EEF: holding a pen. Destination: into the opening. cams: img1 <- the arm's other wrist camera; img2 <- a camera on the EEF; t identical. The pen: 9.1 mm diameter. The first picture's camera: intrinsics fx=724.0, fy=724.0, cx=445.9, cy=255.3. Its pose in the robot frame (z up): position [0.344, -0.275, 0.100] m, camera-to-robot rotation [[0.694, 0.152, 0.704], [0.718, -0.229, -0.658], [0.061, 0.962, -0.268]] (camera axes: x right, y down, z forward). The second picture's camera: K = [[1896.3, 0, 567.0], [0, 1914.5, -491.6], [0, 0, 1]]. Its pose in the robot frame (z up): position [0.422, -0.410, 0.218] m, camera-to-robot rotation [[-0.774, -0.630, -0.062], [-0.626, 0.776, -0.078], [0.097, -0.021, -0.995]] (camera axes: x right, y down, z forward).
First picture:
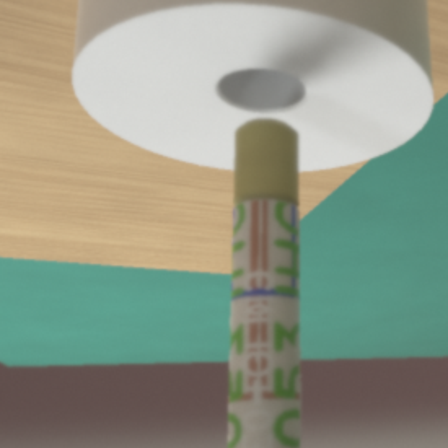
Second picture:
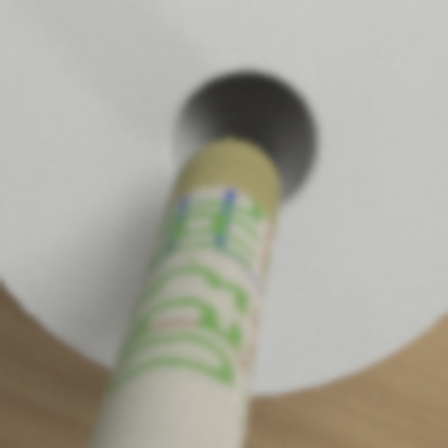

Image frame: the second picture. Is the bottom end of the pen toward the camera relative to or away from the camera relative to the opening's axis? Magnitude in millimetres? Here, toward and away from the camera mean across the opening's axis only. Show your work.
The second picture: leading end at [227, 191], opening at [243, 145]
The first picture: leading end at [267, 129], opening at [263, 92]
Let g be the gap along the axis, d the offset away from the second picture's camera, and s the offset to the right in the second picture
s ≈ -0.4 mm
In the second picture it looks 3.8 mm out along the axis: 0.3 g + 0.95 d = 3.8
In the first picture it looks 5.2 mm out along the axis: 0.88 g - 0.47 d - 0.05 s = 5.2
Solving: g = 6.9 mm, d = 1.8 mm
Answer: Away, 1.8 mm
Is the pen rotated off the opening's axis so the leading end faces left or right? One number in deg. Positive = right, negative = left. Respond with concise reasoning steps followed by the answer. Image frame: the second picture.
Leading end at [227, 191]
30 mm back along its center line: [192, 336]
If it were straight, that would be at [192, 335]
The difference has a component of 0.7 px right
At about 14.39 px/mm, that's 0.7 / 14.39 = 0.0 mm
Its back end leans asin(0.0 / 30) = 0° that way
Answer: 0
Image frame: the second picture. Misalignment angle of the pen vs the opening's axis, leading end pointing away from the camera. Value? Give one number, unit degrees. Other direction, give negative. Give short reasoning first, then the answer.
If it were straight, the pen would be seen about 19° from end-on
It's seen about 19° from end-on
Its back end leans 19 - 19 = 0°
Answer: 0
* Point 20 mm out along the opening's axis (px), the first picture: [262, 217]
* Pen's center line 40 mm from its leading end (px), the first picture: [265, 407]
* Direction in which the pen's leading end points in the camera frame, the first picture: [-0.06, -0.96, 0.27]
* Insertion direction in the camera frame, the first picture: [-0.06, -0.96, 0.27]
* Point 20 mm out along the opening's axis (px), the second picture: [224, 225]
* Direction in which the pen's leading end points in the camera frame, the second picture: [-0.10, 0.02, 1.00]
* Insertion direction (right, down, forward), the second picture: [-0.10, 0.02, 1.00]
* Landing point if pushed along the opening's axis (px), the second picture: [233, 165]
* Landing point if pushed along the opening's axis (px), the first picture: [267, 86]
